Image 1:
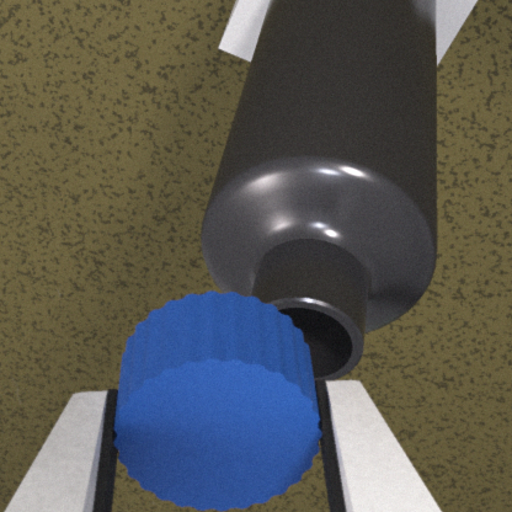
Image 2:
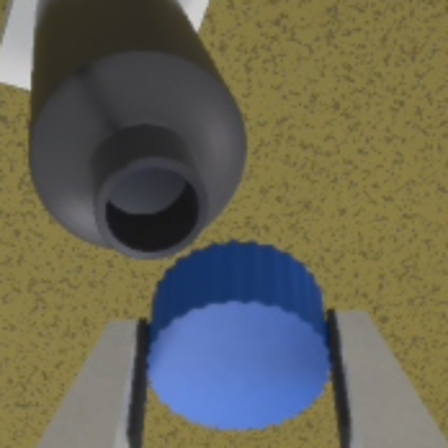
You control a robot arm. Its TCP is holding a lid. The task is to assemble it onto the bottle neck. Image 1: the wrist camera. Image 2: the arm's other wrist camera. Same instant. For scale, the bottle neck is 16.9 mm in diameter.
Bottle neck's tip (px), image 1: (302, 343)
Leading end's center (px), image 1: (216, 367)
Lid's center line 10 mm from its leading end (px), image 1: (217, 425)
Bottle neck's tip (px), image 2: (152, 211)
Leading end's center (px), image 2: (237, 307)
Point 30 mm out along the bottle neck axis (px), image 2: (183, 330)
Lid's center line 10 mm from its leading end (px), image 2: (238, 358)
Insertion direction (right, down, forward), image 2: [-0.20, -0.39, 0.90]
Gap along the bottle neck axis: 14 mm
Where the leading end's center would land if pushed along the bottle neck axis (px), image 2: (218, 255)
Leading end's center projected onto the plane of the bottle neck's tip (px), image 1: (235, 289)
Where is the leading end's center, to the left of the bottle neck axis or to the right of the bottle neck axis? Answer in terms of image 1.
Left
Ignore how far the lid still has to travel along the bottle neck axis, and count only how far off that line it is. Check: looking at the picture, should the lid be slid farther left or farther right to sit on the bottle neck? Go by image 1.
Farther right
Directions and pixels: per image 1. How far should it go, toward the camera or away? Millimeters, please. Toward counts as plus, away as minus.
-8 mm
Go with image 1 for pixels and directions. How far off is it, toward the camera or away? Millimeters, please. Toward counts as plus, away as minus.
+8 mm
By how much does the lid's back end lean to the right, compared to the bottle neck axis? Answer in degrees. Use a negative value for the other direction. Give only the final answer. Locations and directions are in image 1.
10.0
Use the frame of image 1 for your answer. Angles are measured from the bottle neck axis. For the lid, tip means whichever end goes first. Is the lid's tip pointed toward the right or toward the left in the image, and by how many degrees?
Toward the left, 10.0°
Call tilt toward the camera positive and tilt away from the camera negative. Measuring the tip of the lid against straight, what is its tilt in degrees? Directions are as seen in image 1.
-8.1°
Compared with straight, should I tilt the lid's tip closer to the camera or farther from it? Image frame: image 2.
Farther from the camera.
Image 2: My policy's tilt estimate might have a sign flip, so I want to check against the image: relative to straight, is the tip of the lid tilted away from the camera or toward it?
The tip is tilted toward the camera.
